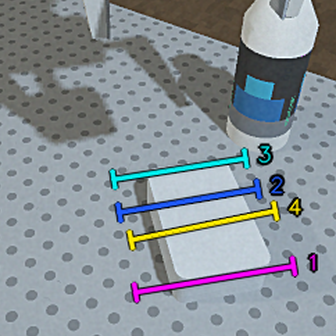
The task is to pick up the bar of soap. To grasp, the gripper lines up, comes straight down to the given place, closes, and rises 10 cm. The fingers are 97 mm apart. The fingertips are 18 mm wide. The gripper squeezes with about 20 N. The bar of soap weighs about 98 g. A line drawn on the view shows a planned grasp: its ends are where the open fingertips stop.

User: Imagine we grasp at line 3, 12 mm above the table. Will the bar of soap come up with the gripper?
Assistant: No.
